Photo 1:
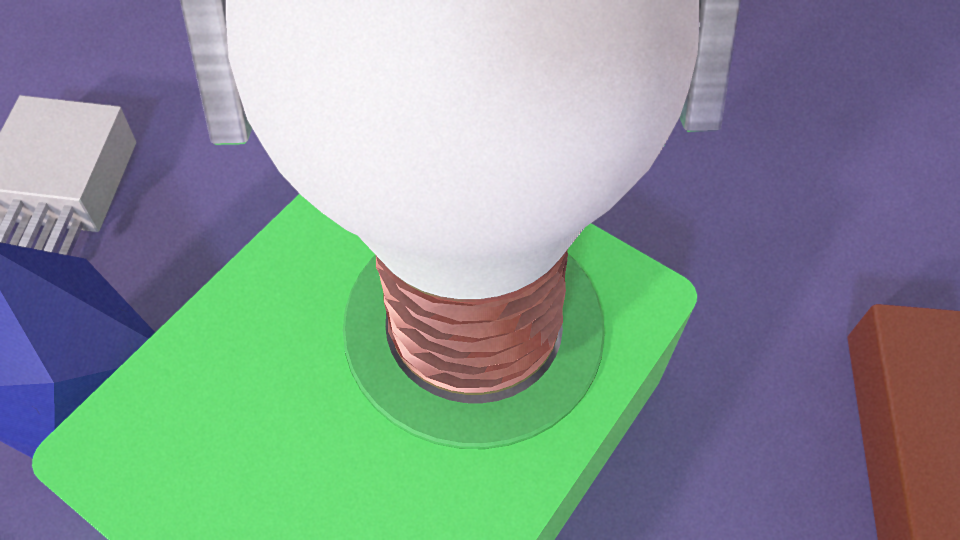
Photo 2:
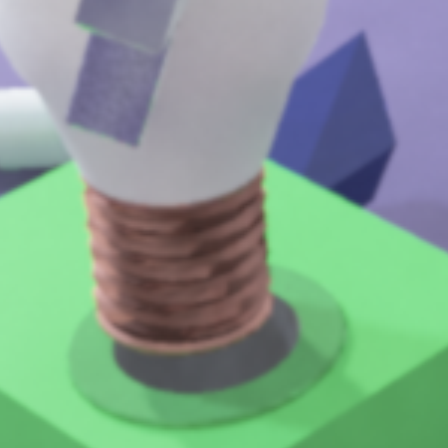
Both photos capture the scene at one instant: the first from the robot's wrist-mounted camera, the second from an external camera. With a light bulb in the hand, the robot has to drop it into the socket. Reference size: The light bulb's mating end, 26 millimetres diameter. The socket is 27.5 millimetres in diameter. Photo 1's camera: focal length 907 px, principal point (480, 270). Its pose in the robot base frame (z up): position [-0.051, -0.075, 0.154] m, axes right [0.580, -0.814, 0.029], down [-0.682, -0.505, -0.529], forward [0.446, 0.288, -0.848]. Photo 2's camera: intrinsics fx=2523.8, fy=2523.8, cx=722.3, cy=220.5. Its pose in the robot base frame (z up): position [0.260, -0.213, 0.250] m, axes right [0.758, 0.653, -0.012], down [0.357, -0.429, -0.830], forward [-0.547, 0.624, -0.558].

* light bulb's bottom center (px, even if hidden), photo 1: (475, 322)
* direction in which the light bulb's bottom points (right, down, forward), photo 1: [0.02, 0.58, 0.82]
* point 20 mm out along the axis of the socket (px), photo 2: (188, 223)
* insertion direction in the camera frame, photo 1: [-0.03, 0.53, 0.85]
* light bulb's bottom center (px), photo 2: (184, 310)
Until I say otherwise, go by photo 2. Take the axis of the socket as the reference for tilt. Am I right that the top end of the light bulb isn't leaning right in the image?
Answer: No
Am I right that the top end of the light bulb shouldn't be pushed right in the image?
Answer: Yes
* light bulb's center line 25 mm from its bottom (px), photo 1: (470, 217)
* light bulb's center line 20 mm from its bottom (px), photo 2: (175, 192)
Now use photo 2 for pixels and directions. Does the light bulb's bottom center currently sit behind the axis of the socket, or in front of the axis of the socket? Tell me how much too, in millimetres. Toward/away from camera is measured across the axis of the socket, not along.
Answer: 0.9 mm behind
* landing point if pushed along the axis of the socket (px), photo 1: (474, 336)
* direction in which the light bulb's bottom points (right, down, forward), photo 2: [-0.05, 0.85, 0.52]
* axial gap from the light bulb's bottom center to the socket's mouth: 4.6 mm
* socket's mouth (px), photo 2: (206, 336)
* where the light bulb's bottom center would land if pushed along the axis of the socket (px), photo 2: (188, 335)
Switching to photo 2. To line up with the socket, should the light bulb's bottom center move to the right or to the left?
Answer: right
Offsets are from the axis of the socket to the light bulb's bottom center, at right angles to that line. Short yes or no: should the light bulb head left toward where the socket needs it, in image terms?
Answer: No
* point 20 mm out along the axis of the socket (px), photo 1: (477, 250)
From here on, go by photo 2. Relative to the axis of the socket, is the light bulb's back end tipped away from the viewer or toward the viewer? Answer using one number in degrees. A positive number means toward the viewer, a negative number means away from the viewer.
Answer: -1
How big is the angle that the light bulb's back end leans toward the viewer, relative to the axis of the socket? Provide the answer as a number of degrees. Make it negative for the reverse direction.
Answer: -1
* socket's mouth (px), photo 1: (474, 321)
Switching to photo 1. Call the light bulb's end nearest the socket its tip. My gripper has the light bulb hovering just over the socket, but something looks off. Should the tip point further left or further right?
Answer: Further left.
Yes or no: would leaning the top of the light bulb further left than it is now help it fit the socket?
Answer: no
